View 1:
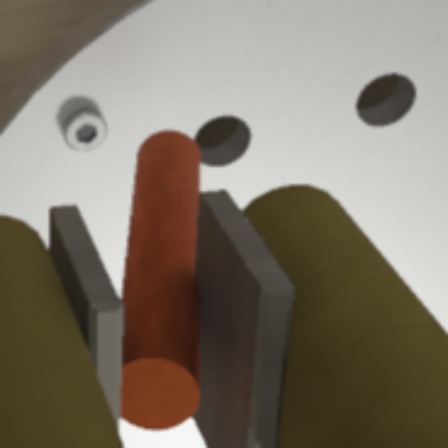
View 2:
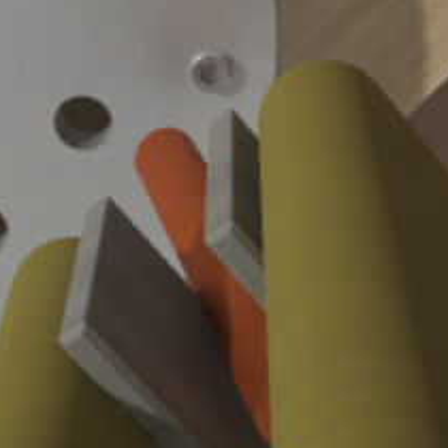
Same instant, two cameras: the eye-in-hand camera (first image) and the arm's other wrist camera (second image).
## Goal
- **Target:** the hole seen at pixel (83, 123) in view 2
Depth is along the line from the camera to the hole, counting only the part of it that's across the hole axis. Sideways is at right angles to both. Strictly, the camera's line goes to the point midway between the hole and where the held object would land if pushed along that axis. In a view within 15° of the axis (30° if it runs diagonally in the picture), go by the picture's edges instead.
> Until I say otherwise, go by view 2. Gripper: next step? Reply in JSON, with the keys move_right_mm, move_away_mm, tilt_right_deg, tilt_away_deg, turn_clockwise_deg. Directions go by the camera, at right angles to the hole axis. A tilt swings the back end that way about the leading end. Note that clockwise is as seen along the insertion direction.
{"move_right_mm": -9.9, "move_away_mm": 4.6, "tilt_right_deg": -15, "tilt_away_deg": 10, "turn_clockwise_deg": 0}
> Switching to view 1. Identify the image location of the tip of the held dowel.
(168,159)
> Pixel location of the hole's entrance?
(221,141)
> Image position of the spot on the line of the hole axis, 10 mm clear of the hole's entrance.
(249,185)
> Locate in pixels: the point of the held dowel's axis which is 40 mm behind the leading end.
(156,355)
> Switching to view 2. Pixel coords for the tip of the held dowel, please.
(165,157)
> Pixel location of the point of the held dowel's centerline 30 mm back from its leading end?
(241,294)
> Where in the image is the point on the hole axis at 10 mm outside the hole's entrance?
(67,163)
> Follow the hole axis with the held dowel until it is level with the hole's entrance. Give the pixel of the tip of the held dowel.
(175,111)
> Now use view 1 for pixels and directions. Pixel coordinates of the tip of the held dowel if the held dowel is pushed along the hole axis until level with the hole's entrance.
(141,109)
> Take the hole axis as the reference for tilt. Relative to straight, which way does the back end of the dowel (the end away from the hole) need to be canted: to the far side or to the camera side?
Far side
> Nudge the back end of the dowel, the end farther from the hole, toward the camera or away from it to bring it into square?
Away from it
